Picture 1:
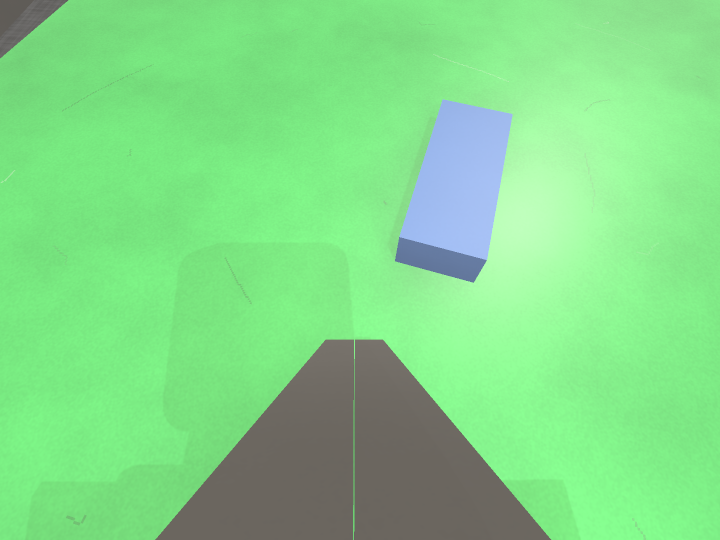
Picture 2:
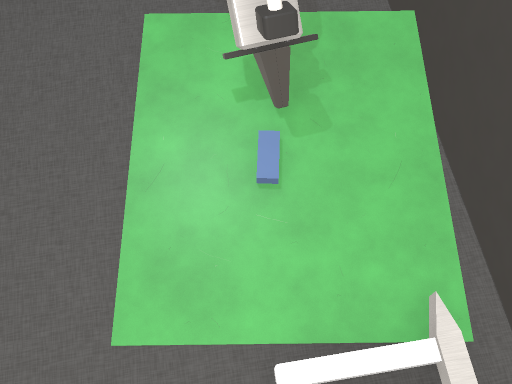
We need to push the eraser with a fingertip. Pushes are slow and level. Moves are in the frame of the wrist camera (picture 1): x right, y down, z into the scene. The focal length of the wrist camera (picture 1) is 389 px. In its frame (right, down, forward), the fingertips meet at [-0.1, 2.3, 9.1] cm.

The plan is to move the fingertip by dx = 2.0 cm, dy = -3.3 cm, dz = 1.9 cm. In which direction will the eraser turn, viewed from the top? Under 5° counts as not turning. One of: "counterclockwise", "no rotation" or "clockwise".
no rotation

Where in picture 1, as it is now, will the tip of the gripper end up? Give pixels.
[426, 235]

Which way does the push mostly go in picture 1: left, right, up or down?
up

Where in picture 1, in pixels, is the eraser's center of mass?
[456, 183]

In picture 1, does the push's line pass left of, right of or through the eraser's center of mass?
Through it

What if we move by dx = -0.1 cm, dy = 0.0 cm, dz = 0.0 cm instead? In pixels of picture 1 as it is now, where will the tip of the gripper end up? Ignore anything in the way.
[351, 368]

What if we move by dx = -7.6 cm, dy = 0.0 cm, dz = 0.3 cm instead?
[42, 365]
